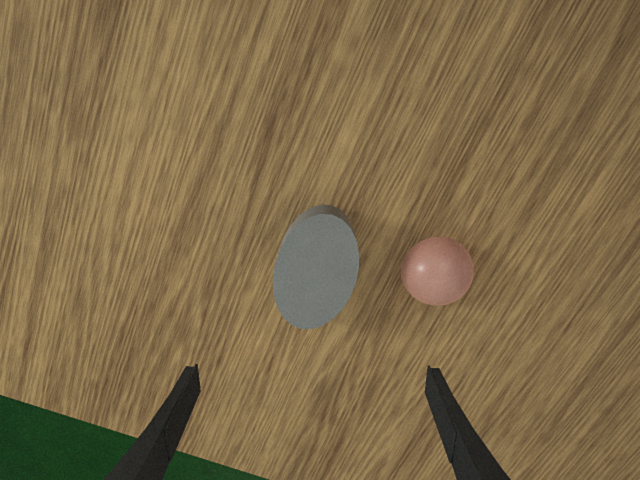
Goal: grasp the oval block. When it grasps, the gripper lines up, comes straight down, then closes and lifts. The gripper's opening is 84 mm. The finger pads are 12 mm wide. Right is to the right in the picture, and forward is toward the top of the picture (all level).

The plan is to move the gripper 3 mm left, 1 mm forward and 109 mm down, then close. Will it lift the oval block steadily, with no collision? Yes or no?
Yes

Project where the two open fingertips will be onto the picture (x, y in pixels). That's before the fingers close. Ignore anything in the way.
(245, 263) and (378, 264)

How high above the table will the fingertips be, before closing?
8 mm

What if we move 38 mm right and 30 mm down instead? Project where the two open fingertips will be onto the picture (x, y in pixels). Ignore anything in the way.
(304, 333) and (495, 335)
